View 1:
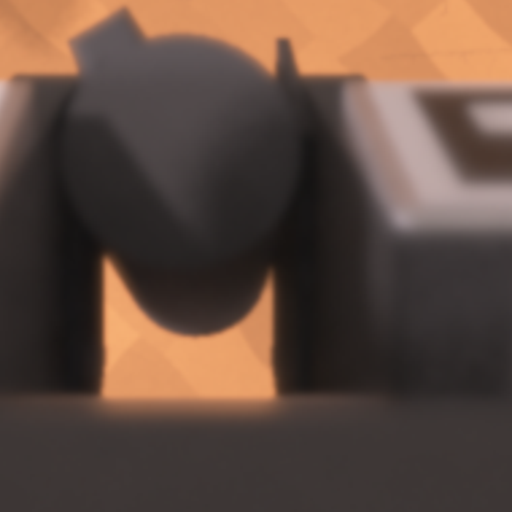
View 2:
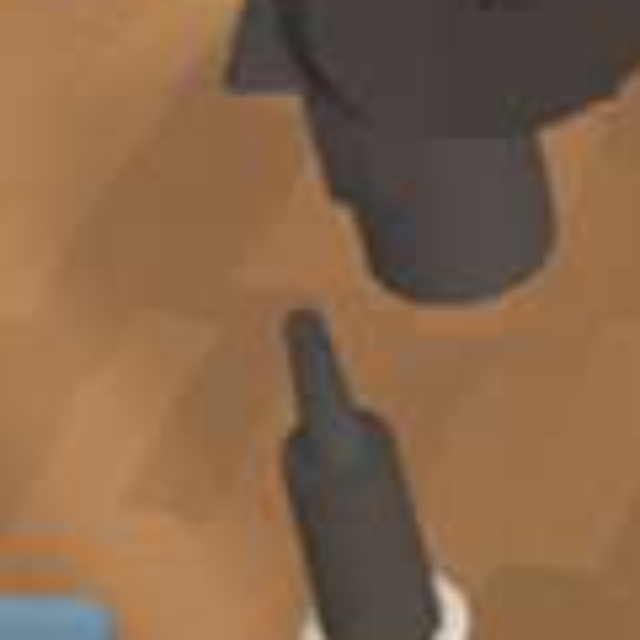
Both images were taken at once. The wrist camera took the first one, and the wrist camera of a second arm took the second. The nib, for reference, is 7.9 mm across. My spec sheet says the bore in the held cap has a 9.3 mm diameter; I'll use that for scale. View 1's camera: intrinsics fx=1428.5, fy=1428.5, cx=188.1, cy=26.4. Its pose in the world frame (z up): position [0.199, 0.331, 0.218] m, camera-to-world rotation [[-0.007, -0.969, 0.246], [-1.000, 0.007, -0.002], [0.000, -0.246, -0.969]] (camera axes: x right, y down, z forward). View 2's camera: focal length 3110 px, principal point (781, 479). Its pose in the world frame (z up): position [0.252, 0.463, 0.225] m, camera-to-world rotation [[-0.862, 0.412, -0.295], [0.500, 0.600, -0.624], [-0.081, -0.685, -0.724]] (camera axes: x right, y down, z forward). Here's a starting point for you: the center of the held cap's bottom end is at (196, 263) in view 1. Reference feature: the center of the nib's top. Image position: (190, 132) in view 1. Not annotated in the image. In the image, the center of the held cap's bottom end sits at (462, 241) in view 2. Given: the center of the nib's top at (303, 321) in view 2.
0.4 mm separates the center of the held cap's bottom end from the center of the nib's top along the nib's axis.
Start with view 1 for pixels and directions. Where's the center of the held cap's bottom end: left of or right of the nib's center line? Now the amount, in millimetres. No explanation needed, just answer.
0.5 mm right

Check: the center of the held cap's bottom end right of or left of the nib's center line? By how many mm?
0.5 mm right

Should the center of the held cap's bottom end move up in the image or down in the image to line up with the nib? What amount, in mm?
10.7 mm up

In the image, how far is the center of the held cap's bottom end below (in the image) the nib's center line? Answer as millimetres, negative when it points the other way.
10.7

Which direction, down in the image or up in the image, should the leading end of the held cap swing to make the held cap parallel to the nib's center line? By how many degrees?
2 degrees up
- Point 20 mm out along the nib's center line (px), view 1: (190, 82)
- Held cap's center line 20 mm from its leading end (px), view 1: (191, 227)
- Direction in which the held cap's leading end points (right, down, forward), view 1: [0.02, 0.28, 0.96]
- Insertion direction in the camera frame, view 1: [0.00, 0.25, 0.97]
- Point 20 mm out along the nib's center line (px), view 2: (231, 52)
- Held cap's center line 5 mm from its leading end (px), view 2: (446, 179)
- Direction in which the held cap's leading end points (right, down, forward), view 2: [0.10, 0.66, 0.75]
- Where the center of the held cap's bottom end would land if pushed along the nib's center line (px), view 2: (463, 246)
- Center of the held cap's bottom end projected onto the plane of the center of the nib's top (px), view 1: (196, 264)

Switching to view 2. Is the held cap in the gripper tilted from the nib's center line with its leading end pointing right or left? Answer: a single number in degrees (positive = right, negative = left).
2

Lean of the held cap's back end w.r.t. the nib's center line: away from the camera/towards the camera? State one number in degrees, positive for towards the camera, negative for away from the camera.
2
